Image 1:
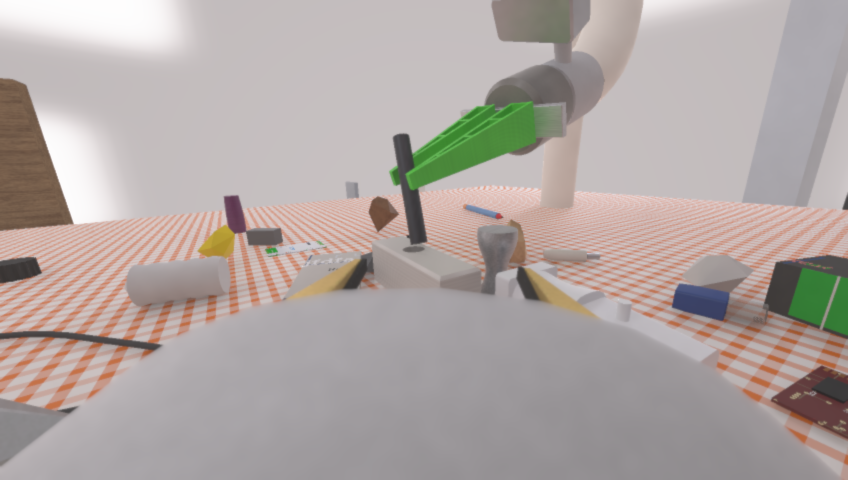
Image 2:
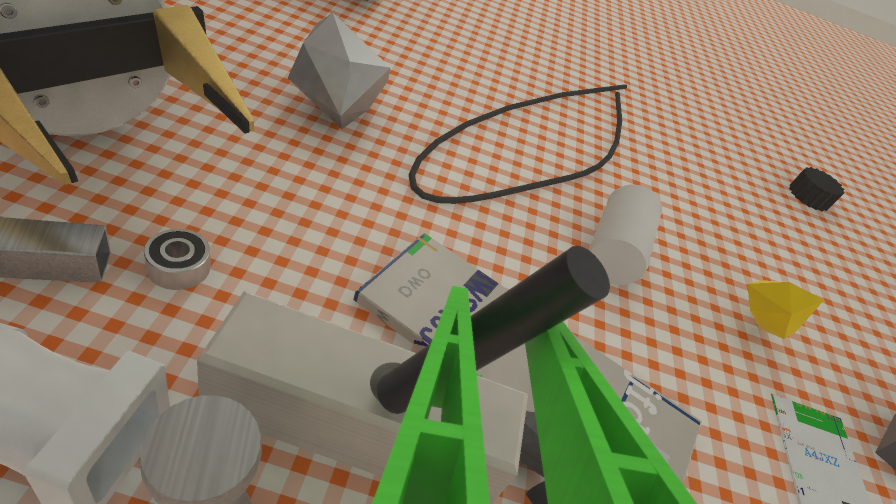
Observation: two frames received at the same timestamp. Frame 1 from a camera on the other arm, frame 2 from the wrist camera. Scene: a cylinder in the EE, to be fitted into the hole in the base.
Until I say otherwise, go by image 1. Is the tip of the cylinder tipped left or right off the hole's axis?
right

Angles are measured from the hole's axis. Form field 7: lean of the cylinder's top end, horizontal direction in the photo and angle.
Left, 7.2°

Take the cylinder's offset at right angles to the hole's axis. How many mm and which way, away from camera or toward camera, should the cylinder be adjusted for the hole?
2.8 mm toward the camera.

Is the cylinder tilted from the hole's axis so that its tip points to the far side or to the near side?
near side

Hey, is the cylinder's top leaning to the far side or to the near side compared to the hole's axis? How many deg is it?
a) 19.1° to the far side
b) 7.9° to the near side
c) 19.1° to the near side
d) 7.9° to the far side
a

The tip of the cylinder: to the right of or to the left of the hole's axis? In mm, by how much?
4.0 mm right

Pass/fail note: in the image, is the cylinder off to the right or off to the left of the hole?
Off to the right
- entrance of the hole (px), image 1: (413, 249)
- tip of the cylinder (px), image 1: (419, 243)
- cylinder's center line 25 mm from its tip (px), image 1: (413, 207)
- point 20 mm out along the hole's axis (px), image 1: (412, 220)
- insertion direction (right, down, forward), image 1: [0.03, 0.96, 0.27]
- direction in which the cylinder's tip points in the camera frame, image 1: [0.17, 0.98, -0.06]
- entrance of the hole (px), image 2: (395, 384)
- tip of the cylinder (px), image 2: (394, 393)
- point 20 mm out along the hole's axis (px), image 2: (410, 346)
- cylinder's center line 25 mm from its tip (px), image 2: (444, 362)
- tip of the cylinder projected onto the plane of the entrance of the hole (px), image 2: (392, 398)
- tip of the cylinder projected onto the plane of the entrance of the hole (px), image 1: (419, 247)

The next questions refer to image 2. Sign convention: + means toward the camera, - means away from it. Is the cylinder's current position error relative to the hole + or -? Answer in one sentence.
The error is +.

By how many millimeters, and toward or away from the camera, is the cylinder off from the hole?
4.8 mm toward the camera.
